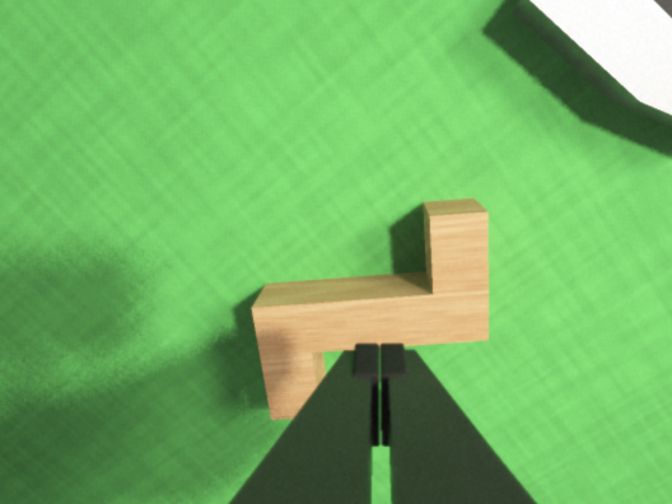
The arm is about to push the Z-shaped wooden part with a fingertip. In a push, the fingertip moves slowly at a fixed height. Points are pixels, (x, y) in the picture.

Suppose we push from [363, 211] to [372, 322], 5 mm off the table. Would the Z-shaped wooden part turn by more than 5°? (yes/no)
no
